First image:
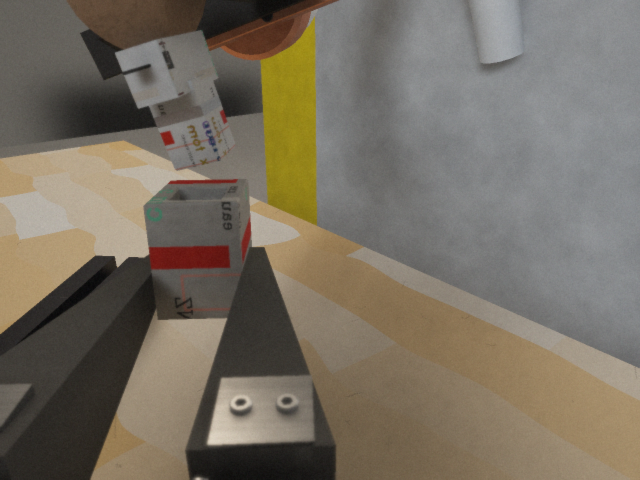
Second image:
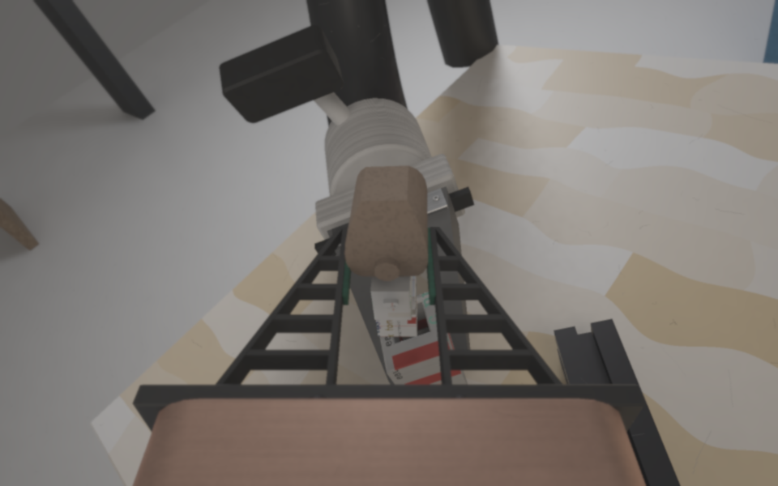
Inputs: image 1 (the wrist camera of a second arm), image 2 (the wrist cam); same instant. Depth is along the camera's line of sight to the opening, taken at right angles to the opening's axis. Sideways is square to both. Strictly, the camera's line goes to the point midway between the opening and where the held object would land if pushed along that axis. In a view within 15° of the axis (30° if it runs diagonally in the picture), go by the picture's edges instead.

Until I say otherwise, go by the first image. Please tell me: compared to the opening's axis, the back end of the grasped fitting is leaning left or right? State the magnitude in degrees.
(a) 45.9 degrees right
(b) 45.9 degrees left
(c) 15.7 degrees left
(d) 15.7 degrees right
c

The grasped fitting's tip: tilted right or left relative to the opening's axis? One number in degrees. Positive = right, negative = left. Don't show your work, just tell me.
+15.7

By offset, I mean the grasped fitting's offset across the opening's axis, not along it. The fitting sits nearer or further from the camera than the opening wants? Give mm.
Further, 4.8 mm.

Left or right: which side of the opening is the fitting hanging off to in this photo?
right

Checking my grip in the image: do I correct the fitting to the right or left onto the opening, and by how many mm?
Left, 3.5 mm

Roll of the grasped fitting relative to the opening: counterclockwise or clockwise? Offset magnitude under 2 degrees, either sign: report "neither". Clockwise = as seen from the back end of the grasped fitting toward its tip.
clockwise

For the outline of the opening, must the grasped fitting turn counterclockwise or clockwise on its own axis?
counterclockwise

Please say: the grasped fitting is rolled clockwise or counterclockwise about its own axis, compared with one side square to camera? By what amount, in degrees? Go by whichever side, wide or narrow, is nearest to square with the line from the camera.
clockwise, 25.8 degrees

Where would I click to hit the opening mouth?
[198, 193]

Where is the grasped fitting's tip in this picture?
[206, 158]

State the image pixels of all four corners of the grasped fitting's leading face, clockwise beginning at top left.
[177, 170], [195, 156], [234, 147], [219, 160]

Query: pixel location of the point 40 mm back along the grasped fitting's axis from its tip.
[158, 31]

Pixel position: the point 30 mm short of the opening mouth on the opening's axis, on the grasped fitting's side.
[189, 96]

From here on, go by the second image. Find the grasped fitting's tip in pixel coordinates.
[398, 321]

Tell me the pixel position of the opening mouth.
[408, 321]

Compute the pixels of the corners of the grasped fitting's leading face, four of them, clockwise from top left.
[381, 308], [416, 307], [416, 336], [379, 336]

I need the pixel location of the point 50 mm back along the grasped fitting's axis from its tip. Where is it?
[390, 231]

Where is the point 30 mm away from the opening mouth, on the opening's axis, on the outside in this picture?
[386, 283]

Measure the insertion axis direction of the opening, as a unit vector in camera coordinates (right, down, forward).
[0.31, 0.62, 0.72]

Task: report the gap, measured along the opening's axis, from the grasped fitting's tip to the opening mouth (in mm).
10.2 mm

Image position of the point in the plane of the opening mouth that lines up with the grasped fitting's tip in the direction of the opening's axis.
[405, 333]

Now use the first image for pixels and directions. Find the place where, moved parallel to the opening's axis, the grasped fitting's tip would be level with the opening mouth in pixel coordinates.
[209, 189]

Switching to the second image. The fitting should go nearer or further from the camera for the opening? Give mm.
Further, 4.6 mm.

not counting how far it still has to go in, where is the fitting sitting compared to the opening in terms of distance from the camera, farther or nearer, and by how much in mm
nearer, 4.6 mm

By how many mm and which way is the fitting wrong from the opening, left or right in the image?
3.8 mm left

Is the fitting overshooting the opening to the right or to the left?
left
